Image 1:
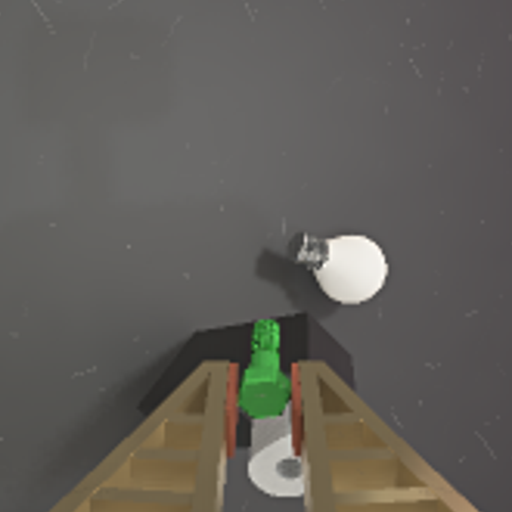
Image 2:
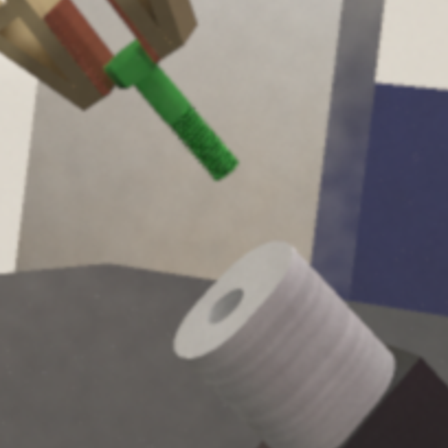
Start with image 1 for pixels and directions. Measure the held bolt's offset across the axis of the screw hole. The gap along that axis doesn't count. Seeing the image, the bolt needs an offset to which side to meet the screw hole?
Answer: The right
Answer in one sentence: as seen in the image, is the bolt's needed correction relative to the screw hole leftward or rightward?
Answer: Its needed correction is rightward.
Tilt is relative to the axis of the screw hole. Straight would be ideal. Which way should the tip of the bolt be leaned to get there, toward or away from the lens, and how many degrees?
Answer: Toward the lens, 4°
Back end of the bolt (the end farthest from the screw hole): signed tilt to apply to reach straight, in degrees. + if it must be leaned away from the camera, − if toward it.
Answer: 4°
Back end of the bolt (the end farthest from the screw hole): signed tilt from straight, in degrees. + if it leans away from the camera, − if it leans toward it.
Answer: -4°
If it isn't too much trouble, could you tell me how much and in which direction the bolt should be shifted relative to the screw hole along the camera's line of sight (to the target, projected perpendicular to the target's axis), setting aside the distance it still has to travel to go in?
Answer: 43 mm away from the camera
